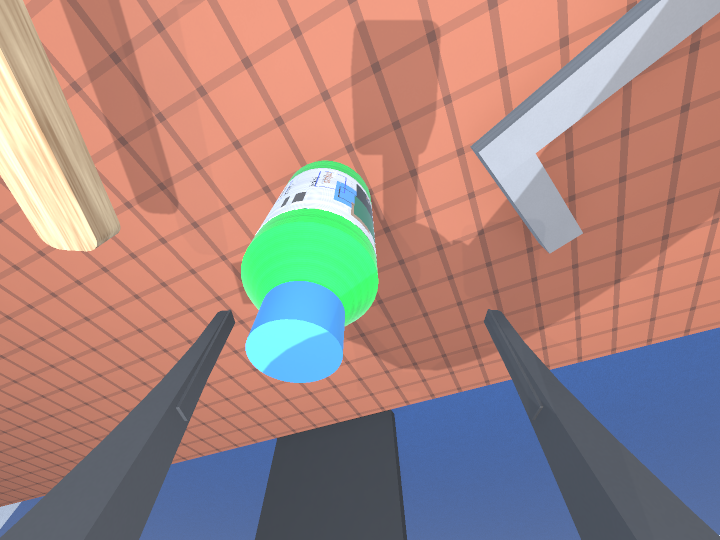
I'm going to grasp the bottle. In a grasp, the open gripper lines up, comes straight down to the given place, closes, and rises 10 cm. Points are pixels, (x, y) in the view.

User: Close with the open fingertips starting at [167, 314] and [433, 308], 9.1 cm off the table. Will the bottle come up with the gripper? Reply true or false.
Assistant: true
